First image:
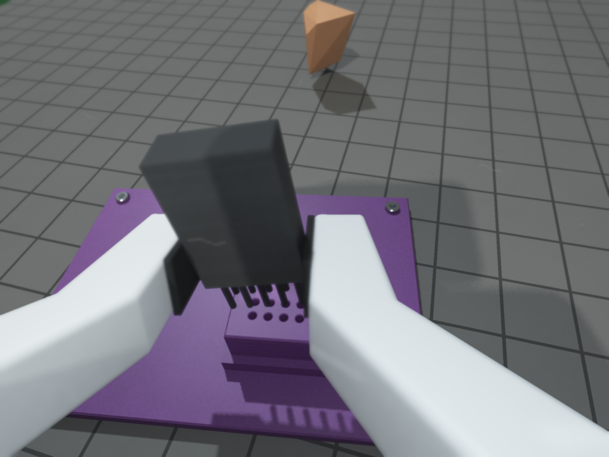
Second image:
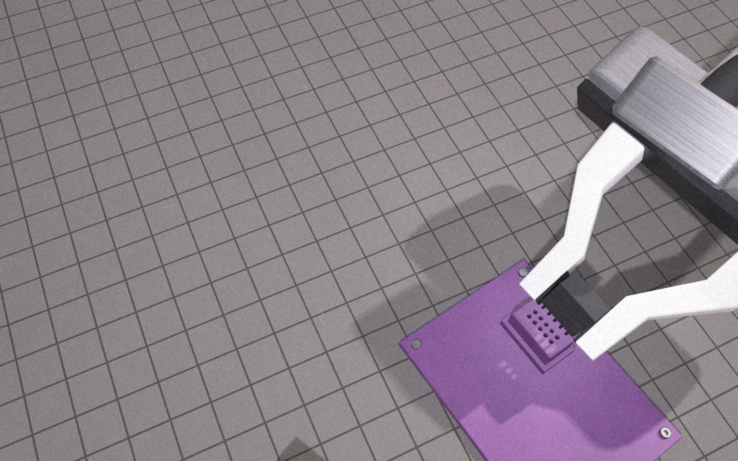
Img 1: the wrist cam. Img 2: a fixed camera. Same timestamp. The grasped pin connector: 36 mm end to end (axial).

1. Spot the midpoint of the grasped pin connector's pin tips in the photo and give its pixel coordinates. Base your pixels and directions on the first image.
(268, 296)
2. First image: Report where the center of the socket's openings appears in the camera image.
(284, 310)
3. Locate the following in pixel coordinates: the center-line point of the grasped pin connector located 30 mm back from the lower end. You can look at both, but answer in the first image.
(222, 174)
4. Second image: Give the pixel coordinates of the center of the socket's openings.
(543, 326)
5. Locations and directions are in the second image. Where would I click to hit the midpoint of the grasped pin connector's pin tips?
(557, 318)
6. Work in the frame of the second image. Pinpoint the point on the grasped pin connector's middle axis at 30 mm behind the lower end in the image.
(580, 300)
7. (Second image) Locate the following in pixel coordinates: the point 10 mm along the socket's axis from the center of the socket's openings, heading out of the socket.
(549, 317)
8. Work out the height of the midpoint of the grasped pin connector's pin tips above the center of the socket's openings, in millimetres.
10.0 mm
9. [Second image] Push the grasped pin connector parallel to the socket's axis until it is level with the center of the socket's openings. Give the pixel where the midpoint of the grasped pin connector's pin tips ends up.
(551, 326)
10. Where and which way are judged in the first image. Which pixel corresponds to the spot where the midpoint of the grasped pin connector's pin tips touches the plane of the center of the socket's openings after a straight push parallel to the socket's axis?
(273, 321)
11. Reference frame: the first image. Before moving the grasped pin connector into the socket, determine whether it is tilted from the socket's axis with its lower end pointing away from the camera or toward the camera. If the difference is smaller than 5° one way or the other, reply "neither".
toward
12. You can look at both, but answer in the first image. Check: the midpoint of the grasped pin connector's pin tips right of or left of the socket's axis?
left
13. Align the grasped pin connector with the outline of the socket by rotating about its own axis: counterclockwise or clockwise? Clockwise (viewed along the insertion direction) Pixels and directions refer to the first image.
clockwise
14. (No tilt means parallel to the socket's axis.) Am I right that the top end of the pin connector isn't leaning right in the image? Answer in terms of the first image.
Yes
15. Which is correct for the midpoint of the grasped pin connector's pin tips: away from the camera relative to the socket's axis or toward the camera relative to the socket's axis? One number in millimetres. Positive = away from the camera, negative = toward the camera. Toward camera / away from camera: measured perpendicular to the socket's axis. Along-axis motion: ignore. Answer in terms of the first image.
-2.1
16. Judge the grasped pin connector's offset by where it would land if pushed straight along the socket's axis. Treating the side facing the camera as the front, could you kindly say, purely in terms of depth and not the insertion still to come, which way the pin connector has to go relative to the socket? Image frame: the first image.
Toward the back
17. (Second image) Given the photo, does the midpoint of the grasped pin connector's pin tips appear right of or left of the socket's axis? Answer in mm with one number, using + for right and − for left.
3.5
